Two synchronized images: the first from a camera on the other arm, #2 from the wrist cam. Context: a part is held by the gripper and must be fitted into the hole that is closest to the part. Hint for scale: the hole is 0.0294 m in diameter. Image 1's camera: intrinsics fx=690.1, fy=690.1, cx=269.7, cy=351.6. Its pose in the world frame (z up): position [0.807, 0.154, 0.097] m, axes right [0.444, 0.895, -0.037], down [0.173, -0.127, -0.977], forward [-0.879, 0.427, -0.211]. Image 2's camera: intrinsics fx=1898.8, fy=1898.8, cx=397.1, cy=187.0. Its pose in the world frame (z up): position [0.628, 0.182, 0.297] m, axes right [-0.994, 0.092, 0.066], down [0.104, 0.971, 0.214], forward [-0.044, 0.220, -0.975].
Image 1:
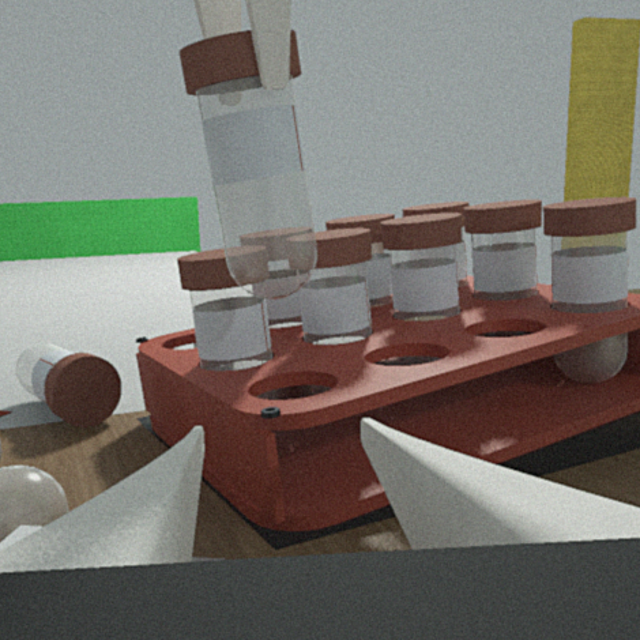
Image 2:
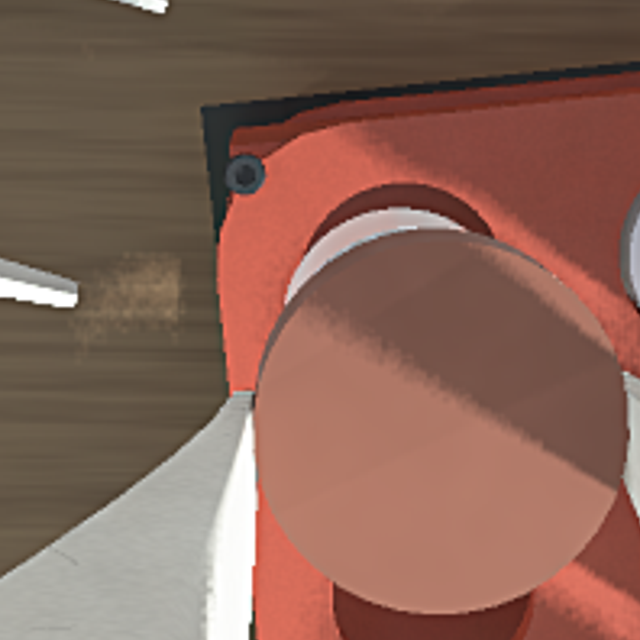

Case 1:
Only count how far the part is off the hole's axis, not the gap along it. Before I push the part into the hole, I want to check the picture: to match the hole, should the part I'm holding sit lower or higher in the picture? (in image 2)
lower

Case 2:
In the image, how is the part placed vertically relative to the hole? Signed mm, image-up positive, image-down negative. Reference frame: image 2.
+2.4 mm

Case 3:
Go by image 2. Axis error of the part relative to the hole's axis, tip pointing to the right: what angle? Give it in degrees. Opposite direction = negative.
0

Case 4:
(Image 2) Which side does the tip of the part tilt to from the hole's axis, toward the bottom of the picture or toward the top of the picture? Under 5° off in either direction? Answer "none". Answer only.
none

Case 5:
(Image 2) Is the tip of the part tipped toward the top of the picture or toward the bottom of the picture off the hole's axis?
Down
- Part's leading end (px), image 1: (278, 297)
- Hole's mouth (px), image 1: (292, 384)
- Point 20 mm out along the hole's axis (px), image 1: (285, 324)
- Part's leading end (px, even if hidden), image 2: (392, 307)
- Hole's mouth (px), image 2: (403, 285)
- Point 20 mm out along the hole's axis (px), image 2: (412, 312)
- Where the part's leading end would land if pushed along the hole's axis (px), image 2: (380, 268)
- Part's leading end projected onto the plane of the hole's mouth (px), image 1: (289, 388)

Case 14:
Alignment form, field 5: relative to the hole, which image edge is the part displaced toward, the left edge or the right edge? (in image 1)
Left edge

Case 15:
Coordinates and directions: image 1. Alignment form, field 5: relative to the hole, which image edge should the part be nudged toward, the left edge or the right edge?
Right edge
